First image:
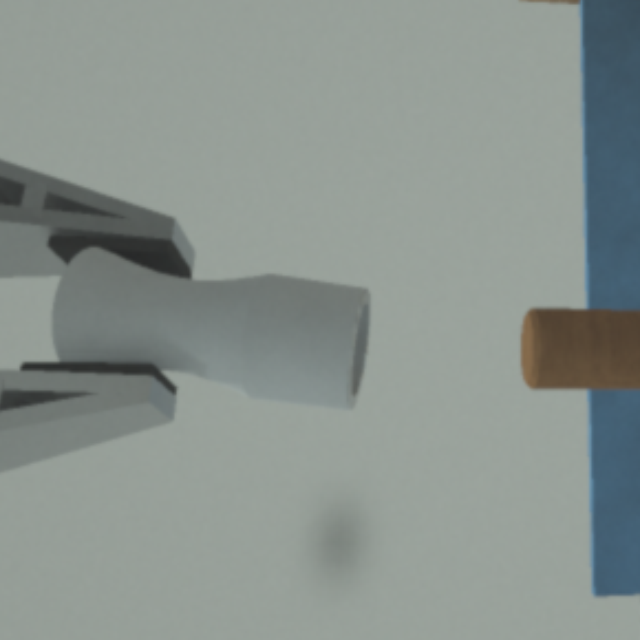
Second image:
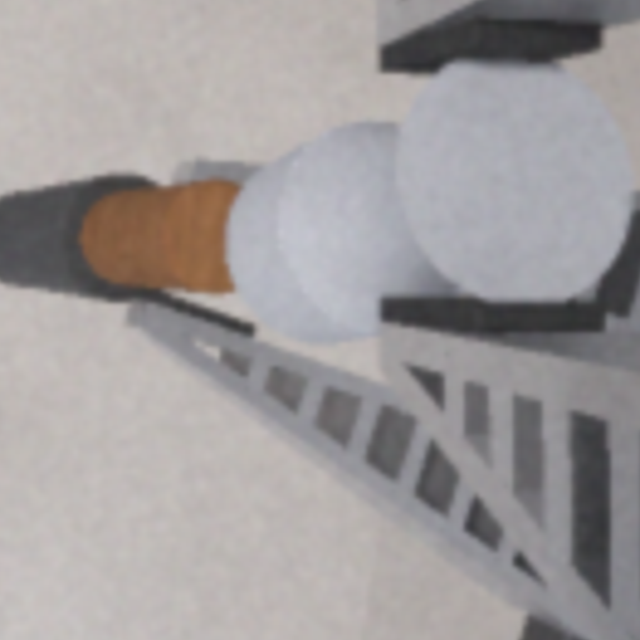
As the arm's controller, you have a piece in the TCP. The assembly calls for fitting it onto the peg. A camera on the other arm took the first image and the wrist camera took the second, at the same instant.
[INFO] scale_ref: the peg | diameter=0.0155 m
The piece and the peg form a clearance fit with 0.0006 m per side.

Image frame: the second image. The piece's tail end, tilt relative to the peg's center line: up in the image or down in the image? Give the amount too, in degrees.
Up, 8 degrees
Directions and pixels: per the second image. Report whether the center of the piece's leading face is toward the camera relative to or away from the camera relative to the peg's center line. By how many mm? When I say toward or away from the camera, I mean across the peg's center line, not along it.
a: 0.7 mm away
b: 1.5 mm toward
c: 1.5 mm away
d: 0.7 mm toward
c
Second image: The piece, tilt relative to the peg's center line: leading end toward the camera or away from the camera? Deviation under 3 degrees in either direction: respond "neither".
neither
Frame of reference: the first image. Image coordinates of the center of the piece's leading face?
(360, 350)
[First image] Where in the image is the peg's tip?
(526, 348)
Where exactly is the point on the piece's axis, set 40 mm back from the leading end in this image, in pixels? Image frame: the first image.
(111, 315)
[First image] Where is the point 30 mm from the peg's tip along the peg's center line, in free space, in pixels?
(361, 346)
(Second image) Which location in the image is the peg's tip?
(220, 236)
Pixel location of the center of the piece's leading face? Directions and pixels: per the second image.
(317, 247)
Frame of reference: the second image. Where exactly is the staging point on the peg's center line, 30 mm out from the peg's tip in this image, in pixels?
(305, 235)
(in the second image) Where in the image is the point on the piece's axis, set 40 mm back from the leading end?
(498, 183)
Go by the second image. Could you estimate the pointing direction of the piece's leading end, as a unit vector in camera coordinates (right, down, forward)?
[-0.23, 0.16, 0.96]
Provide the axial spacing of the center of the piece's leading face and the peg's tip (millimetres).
30.1 mm
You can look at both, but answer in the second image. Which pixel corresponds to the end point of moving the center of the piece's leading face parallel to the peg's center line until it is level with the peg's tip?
(230, 246)
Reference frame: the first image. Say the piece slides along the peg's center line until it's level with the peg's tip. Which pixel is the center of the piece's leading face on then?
(528, 351)
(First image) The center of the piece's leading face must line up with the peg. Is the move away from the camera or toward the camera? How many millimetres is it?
Away, 1.8 mm
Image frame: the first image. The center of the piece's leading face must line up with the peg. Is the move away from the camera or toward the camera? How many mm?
Away, 1.8 mm
